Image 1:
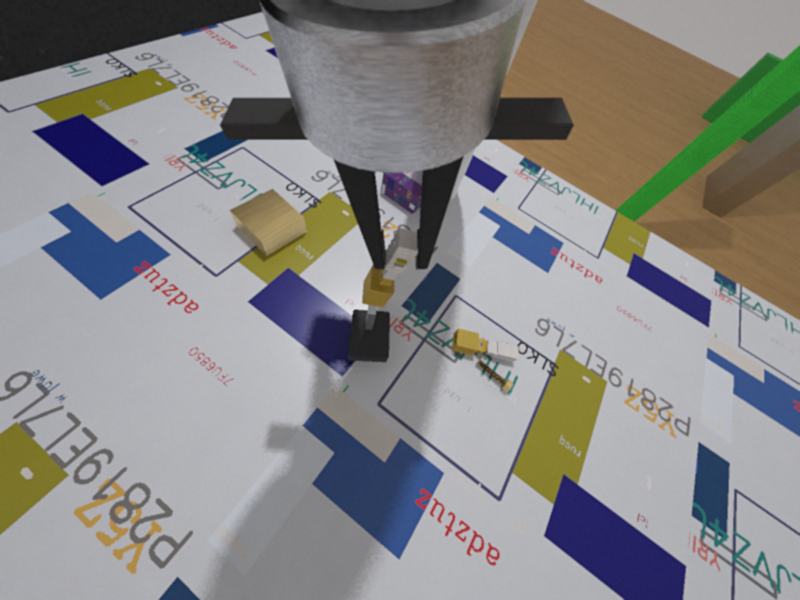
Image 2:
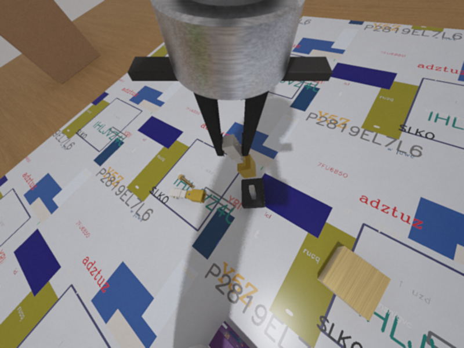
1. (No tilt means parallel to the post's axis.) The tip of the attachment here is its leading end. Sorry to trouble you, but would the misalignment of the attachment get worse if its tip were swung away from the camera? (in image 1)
No

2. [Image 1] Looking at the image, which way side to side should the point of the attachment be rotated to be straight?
Right

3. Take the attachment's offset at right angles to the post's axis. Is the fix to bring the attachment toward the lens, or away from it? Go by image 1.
Away from the lens, 8.0 mm.

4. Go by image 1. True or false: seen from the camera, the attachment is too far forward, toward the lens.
True
